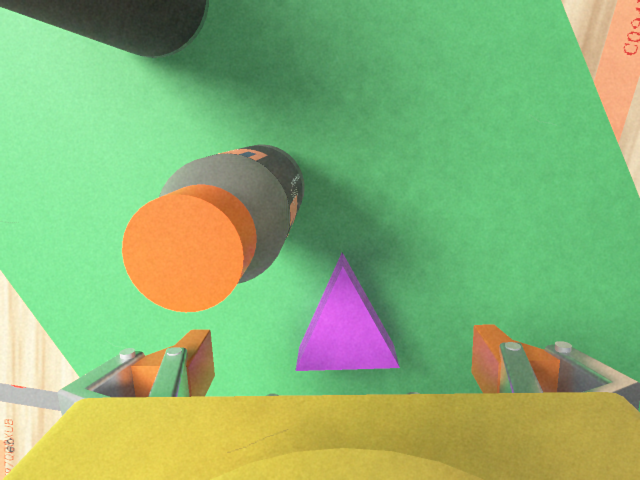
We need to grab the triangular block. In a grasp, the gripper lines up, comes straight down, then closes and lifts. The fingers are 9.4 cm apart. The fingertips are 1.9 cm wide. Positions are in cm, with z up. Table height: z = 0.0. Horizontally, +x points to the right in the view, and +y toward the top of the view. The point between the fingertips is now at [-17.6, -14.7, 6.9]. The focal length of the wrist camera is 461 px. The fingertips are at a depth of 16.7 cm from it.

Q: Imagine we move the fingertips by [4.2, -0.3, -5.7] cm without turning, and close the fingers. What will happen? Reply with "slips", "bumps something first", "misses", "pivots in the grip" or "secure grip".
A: bumps something first

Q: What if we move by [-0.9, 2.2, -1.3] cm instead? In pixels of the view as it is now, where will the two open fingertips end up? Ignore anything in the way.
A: [193, 285] and [441, 279]

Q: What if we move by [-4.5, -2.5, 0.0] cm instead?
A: [100, 410] and [346, 407]

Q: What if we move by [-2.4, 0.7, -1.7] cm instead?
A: [163, 317] and [399, 313]

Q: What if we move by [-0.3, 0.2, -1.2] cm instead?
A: [213, 334] and [456, 330]

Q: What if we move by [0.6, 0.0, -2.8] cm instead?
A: [244, 322] and [468, 318]

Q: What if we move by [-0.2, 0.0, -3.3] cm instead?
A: [227, 317] and [446, 313]

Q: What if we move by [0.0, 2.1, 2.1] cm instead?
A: [192, 325] and [497, 319]

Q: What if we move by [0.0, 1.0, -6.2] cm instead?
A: [244, 273] and [437, 269]
